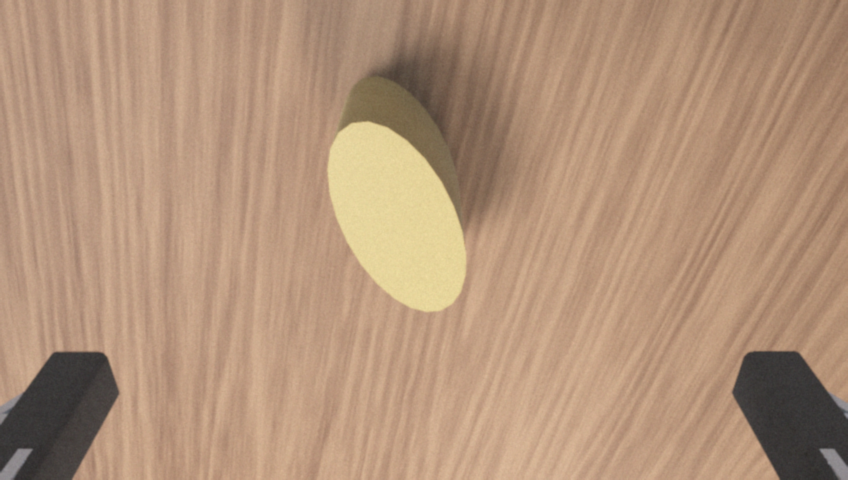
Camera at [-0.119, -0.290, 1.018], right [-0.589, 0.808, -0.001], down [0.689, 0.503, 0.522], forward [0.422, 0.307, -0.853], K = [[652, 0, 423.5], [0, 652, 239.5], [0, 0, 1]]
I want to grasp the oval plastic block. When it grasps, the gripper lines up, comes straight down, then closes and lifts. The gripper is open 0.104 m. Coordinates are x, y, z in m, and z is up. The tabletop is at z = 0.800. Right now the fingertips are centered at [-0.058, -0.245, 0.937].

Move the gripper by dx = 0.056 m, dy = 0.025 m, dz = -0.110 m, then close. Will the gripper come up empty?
Yes.

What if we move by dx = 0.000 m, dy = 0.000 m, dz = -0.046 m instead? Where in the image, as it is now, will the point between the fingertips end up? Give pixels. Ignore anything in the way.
[425, 233]

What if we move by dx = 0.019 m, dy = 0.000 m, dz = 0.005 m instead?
[360, 458]

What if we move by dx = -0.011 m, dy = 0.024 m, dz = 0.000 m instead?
[579, 395]

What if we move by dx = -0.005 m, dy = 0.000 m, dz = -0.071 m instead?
[435, 171]

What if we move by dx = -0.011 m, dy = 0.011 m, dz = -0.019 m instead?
[506, 291]

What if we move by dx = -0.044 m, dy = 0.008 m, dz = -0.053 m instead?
[577, 90]

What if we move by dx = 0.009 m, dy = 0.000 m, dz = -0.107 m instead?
[408, 151]

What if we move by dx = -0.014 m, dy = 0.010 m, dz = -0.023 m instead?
[511, 269]
